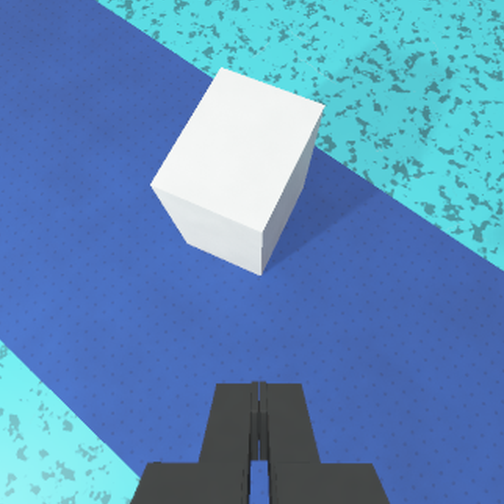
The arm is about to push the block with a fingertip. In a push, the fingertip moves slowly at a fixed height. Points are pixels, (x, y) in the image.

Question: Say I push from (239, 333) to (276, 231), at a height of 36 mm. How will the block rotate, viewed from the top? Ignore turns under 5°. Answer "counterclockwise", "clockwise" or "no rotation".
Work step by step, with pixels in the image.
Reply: In the image, it goes mostly up.
The center of mass is at (243, 186).
The push's line passes right of the center of mass.
Pushing up, right of the center of mass, turns it counterclockwise.
Answer: counterclockwise
